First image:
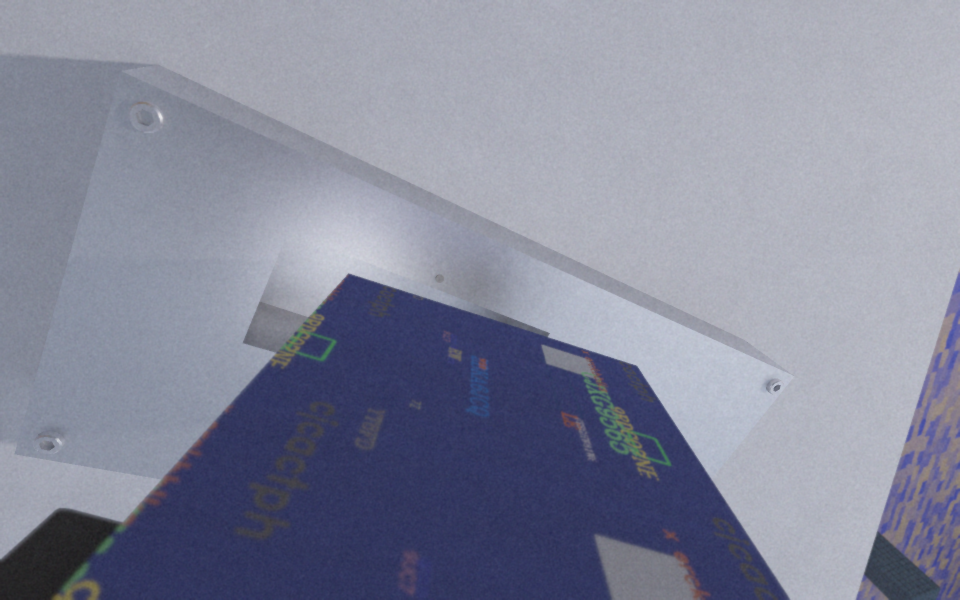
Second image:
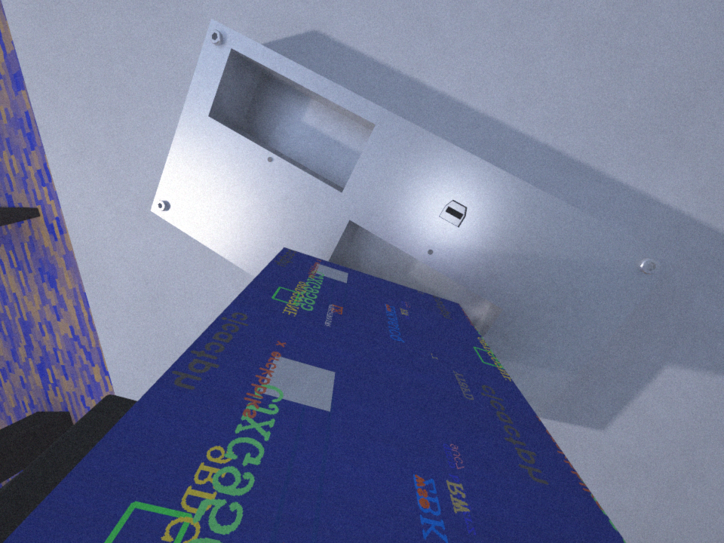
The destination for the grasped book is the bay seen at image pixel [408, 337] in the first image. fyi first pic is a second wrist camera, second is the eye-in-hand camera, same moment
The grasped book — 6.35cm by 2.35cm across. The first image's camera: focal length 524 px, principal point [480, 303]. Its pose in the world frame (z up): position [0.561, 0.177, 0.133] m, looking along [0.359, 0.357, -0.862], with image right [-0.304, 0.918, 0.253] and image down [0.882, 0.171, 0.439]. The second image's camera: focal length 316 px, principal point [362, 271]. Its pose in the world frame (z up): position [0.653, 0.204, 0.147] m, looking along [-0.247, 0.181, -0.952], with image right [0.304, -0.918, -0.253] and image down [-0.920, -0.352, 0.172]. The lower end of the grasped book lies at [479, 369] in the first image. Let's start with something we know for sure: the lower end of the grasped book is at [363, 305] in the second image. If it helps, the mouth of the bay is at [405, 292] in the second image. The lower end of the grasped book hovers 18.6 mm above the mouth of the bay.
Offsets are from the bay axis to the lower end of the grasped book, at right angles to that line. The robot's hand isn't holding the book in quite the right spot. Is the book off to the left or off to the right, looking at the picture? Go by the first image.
It's off to the right.

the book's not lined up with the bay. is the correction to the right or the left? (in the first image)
to the left

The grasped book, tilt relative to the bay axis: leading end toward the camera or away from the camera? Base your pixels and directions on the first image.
away

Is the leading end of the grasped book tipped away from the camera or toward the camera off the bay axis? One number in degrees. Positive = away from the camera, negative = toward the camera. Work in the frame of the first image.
12.1

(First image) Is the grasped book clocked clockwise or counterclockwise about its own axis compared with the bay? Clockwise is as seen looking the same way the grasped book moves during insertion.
counterclockwise

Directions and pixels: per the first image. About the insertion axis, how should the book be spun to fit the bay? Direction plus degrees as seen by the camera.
CW 8.9°

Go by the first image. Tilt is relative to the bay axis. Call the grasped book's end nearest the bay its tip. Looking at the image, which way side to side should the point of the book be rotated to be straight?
Left

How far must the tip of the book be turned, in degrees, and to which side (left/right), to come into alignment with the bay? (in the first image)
11.8 degrees, left
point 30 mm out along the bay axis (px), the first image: [429, 415]
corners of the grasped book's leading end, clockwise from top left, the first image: [348, 273], [637, 365], [594, 454], [321, 372]
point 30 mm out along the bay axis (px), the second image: [393, 315]
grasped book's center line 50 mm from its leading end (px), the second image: [363, 409]
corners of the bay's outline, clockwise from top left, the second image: [349, 219], [503, 309], [461, 366], [319, 278]
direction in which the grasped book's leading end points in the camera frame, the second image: [0.00, -0.32, 0.95]
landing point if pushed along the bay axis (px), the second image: [374, 293]
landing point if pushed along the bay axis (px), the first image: [460, 327]
